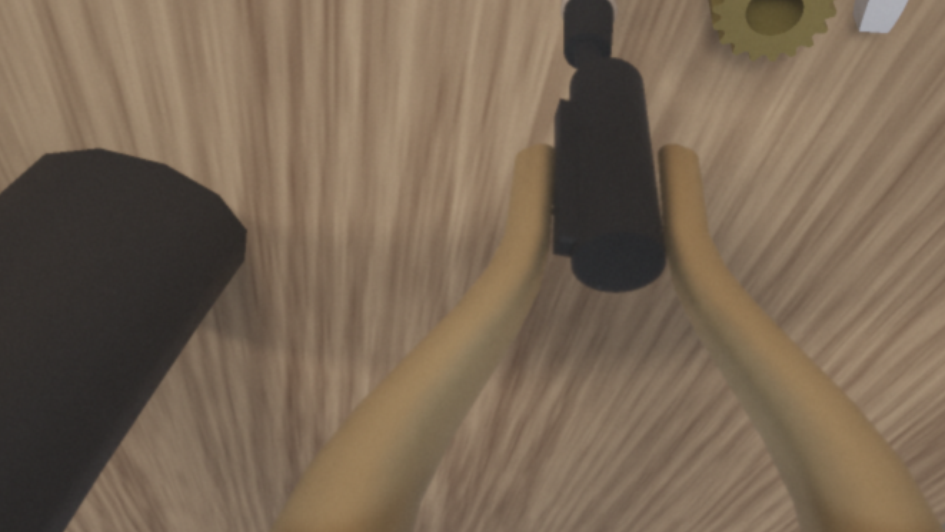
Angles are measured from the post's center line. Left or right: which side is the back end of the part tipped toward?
Right
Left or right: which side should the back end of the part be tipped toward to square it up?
Left
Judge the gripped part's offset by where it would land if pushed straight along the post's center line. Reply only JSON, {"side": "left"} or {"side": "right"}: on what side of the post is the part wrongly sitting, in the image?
{"side": "right"}
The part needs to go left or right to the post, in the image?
Left
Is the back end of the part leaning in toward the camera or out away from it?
toward
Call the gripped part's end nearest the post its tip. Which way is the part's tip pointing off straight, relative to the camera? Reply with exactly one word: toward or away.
away
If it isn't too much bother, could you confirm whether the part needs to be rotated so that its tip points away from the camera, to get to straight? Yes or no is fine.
No
